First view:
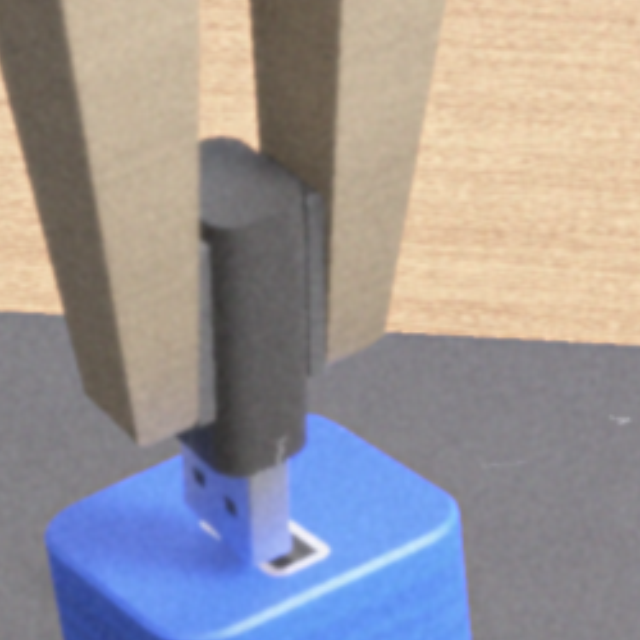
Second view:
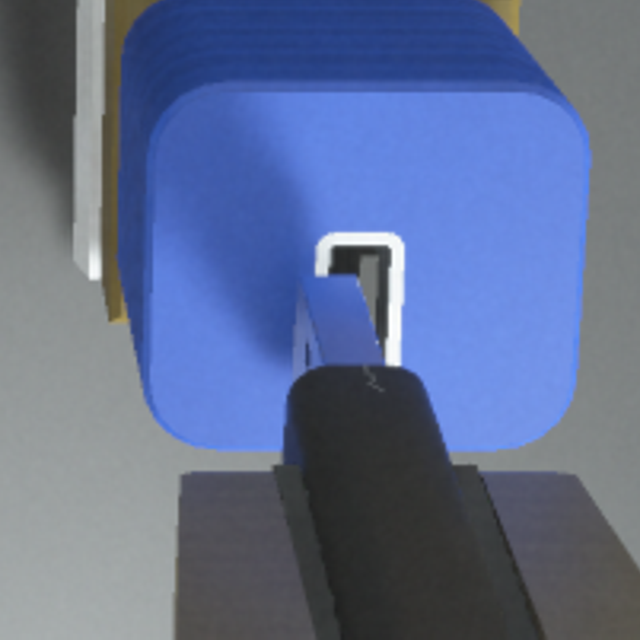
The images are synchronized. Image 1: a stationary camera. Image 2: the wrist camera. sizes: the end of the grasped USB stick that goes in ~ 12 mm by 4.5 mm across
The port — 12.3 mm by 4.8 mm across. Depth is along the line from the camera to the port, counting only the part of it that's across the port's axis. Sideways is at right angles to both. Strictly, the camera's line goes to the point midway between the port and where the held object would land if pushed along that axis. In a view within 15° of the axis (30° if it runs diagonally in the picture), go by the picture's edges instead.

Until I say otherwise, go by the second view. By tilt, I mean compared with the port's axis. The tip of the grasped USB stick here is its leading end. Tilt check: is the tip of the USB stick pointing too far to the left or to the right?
right

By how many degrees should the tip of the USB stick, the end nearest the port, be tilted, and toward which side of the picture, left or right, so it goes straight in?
3.6° to the left

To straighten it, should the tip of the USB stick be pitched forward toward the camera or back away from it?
The tip should be pitched back away from the camera.
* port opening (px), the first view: [263, 536]
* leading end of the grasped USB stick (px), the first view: [236, 527]
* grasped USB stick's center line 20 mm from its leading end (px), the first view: [230, 365]
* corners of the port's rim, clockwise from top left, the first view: [208, 520], [249, 502], [320, 552], [278, 571]
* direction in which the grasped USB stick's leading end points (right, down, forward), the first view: [0.16, 0.73, 0.67]
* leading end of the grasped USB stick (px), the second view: [323, 340]
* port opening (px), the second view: [357, 319]
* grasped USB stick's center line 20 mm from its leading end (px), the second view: [372, 517]
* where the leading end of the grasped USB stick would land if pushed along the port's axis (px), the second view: [316, 324]
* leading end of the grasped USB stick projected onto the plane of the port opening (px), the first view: [239, 550]

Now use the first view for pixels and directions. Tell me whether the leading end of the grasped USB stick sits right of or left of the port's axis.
left

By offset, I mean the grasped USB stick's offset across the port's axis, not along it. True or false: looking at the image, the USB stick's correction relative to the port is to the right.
True

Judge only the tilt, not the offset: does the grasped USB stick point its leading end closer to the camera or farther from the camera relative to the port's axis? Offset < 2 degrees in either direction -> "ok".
farther
